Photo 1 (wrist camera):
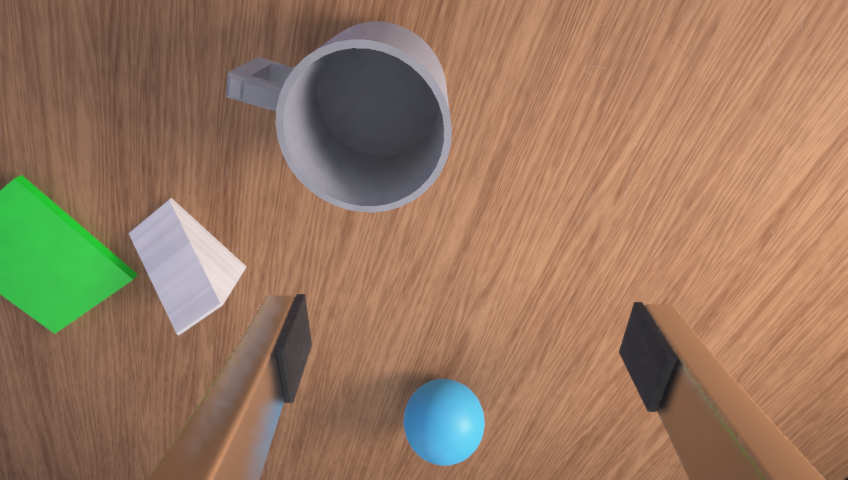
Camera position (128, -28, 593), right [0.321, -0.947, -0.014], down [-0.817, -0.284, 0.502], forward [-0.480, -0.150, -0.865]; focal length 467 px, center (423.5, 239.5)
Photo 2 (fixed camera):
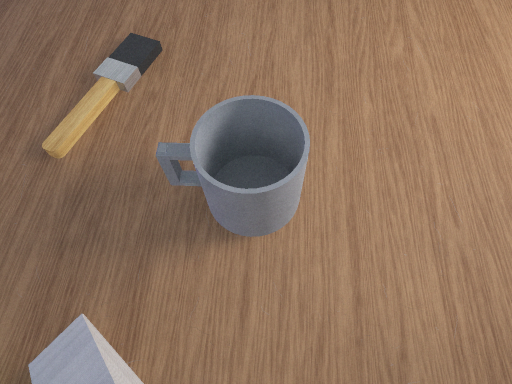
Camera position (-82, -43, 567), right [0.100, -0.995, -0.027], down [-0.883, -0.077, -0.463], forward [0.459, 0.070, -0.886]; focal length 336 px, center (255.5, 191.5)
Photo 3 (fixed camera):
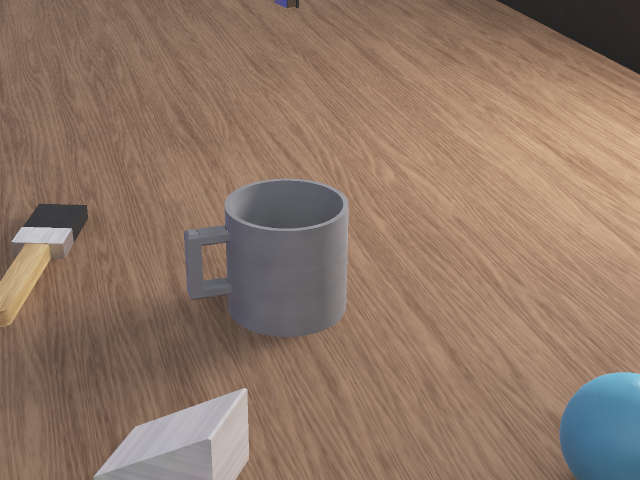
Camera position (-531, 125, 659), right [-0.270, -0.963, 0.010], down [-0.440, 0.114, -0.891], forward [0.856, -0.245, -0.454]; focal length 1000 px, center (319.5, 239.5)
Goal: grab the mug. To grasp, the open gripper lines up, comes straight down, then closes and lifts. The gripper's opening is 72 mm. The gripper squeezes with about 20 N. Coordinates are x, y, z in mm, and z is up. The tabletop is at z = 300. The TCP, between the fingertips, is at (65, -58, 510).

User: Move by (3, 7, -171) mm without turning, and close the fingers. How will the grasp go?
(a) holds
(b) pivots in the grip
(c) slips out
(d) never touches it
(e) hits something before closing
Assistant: a

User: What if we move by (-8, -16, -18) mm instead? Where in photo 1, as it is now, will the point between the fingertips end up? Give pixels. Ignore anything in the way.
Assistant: (505, 316)

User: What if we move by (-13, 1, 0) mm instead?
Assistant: (445, 361)

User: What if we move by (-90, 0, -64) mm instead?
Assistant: (382, 376)

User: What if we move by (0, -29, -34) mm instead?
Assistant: (548, 273)

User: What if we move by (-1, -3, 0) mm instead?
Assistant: (477, 329)

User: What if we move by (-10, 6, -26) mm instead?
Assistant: (429, 282)

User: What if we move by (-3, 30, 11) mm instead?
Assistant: (326, 335)

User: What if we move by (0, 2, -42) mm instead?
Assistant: (452, 230)
